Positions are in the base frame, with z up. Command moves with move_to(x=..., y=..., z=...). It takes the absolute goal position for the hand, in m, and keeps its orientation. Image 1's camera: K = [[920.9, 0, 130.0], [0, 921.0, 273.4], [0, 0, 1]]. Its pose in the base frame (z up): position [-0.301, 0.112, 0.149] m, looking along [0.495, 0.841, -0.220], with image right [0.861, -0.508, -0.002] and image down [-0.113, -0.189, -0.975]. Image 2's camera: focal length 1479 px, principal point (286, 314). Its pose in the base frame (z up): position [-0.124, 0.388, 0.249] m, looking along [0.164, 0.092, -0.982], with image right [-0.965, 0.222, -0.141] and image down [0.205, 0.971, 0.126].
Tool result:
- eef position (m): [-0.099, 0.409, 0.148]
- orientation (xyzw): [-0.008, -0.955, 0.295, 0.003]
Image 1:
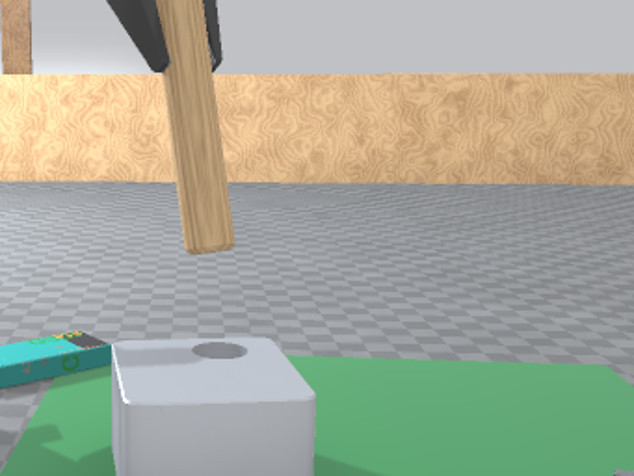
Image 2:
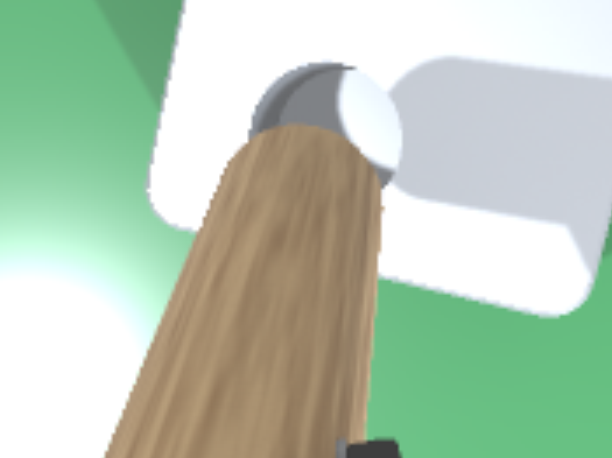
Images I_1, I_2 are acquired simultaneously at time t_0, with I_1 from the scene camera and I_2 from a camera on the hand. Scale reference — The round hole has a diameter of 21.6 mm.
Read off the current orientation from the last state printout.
[-0.008, -0.955, 0.295, 0.003]

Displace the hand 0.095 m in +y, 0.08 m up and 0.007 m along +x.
move_to(x=-0.092, y=0.504, z=0.228)

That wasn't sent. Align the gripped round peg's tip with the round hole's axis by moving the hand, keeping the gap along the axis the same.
move_to(x=-0.099, y=0.402, z=0.148)
